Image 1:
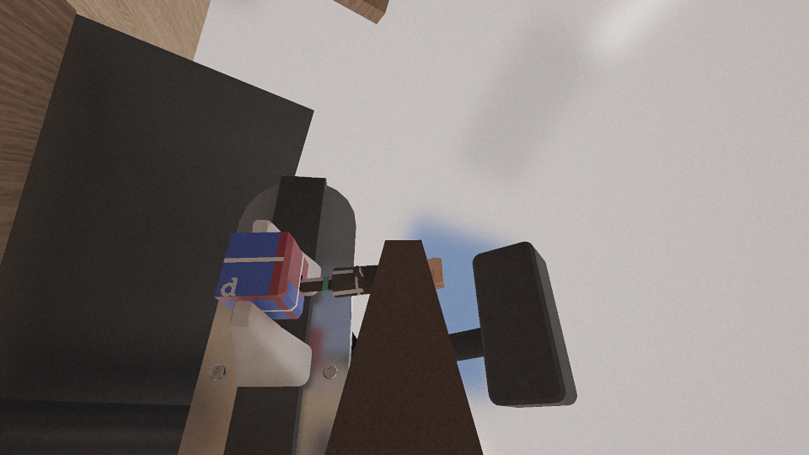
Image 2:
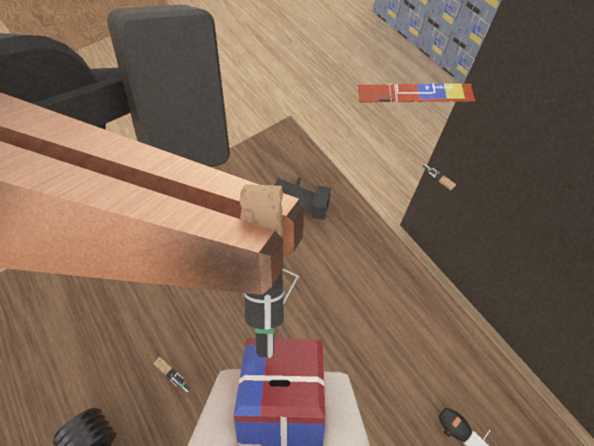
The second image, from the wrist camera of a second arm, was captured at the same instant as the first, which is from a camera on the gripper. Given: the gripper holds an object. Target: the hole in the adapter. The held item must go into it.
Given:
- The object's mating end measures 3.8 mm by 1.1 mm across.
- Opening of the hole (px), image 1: [301, 281]
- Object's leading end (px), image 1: [300, 286]
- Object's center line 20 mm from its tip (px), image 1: [375, 278]
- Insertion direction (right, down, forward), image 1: [-1.00, 0.02, -0.01]
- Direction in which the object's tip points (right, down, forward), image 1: [-0.99, 0.11, 0.13]
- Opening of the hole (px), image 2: [279, 383]
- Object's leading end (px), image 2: [265, 356]
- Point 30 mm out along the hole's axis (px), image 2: [276, 266]
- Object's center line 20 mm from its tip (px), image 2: [263, 273]
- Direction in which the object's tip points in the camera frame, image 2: [-0.02, 0.91, 0.41]
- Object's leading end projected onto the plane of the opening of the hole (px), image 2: [265, 360]
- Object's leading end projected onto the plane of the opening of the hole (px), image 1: [294, 286]
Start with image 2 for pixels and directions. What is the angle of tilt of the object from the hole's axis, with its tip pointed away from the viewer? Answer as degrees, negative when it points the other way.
-9
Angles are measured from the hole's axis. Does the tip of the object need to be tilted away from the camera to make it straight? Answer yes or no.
yes
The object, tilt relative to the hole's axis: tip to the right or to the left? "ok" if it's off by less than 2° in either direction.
ok
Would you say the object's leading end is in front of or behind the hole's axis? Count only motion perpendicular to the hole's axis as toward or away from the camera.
Behind
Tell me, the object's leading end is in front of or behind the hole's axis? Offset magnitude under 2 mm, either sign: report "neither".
Behind
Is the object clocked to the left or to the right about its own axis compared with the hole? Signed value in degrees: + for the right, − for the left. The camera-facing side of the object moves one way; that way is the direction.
-4
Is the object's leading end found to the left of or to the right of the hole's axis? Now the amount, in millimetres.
Left, 2.7 mm
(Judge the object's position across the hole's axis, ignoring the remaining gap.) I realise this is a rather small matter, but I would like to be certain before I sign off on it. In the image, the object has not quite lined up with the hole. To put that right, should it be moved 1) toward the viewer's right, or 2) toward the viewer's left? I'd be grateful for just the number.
1
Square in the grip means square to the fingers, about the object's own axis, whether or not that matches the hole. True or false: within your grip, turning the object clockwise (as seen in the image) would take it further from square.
False
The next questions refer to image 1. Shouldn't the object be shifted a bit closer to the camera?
No
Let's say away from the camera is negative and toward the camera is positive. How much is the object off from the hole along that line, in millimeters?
+6.0 mm
